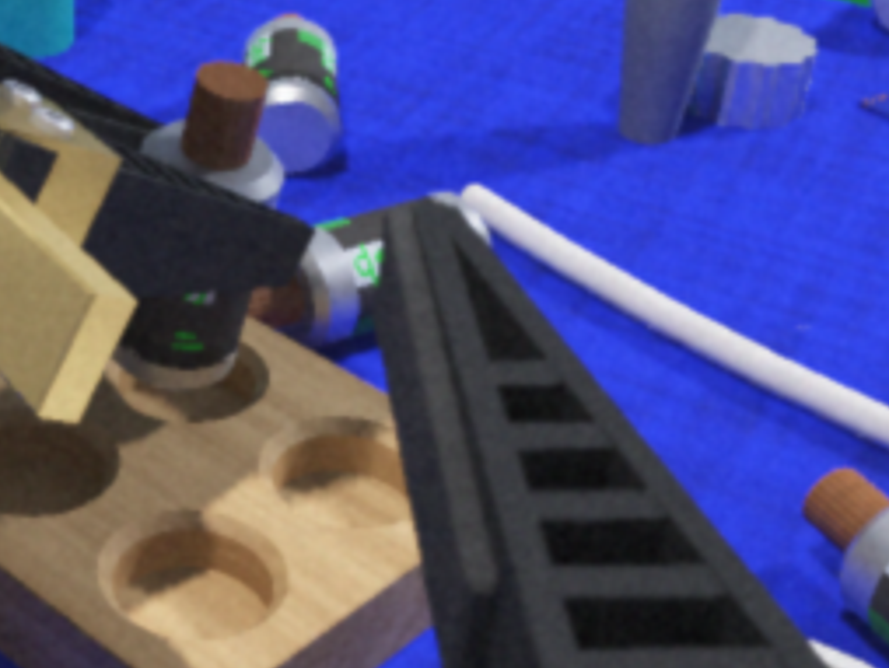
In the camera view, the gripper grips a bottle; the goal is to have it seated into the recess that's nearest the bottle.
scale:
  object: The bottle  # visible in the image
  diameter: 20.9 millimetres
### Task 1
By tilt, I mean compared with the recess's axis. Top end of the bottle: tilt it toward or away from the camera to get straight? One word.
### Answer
away

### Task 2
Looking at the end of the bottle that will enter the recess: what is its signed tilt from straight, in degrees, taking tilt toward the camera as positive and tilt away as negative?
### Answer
-4°

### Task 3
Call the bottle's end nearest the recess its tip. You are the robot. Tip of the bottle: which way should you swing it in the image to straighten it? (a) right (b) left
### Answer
a

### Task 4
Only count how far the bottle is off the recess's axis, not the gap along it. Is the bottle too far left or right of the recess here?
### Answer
left

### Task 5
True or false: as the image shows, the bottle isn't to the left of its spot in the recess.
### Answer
False

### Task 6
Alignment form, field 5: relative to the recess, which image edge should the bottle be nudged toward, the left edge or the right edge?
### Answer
Right edge

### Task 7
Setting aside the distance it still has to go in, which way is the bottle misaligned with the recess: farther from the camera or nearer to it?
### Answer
Nearer
